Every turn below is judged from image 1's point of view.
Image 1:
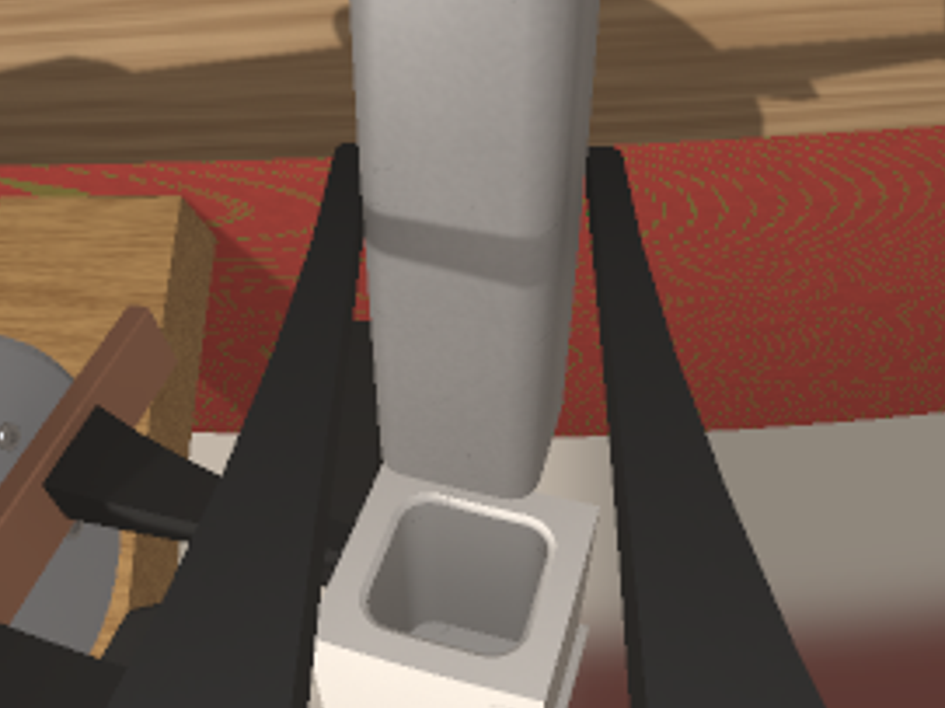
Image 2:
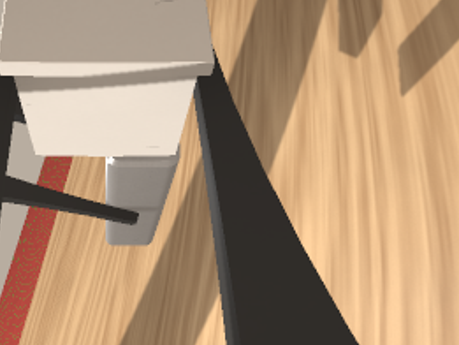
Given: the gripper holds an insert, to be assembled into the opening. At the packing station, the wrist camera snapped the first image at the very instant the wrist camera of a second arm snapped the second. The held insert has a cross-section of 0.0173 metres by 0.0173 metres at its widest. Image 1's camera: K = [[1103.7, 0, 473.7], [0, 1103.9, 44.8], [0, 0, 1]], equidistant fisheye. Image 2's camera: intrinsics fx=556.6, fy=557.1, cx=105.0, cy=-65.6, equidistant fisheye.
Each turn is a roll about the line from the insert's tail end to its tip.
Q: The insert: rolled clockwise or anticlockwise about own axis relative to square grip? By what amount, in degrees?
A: 15 degrees clockwise
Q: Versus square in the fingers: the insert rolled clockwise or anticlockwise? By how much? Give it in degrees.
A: 15 degrees clockwise
